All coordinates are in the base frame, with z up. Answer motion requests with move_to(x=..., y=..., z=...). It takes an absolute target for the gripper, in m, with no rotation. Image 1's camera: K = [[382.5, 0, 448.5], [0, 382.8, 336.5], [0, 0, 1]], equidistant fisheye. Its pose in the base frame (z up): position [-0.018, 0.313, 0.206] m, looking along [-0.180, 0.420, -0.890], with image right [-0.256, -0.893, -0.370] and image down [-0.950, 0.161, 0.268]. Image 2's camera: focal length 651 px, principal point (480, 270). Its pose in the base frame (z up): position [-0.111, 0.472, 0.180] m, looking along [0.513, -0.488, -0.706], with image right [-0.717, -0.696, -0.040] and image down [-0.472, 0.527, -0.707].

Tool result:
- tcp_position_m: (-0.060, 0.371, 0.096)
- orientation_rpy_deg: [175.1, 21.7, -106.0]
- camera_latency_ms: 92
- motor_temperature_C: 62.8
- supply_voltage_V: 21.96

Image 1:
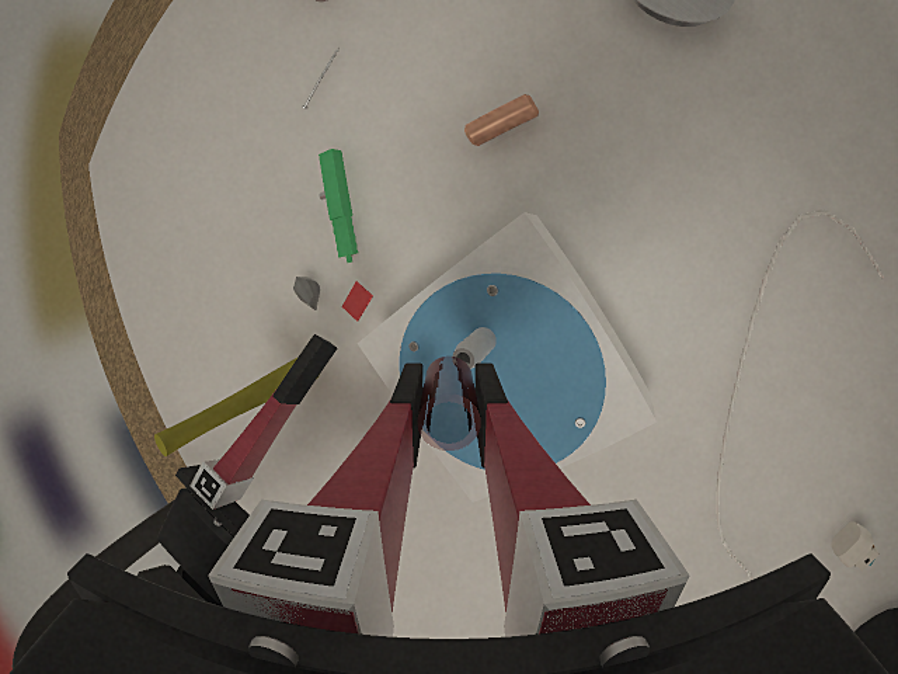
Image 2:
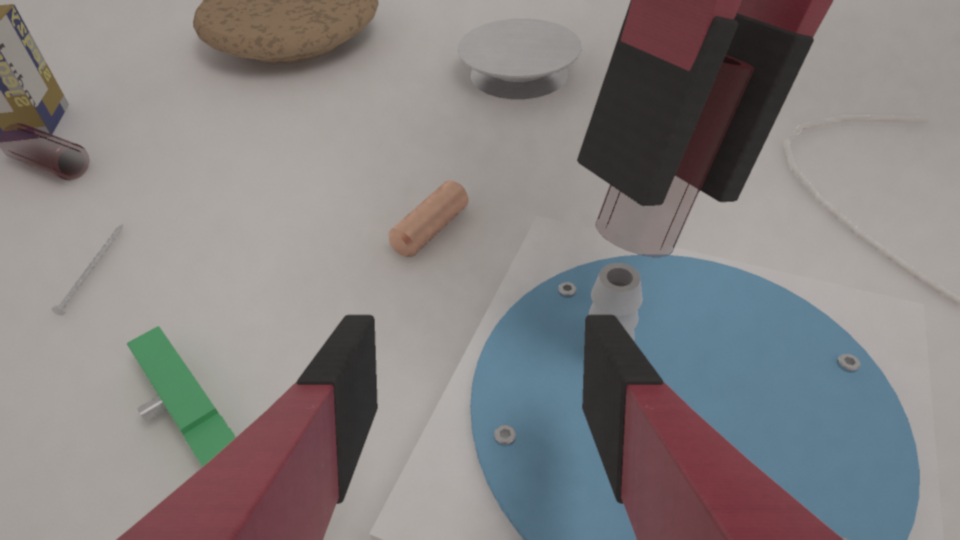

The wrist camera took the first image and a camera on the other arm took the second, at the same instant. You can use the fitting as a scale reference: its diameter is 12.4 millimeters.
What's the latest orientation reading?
[175.1, 21.7, -106.0]

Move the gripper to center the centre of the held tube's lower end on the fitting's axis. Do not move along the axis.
move_to(x=-0.058, y=0.370, z=0.096)
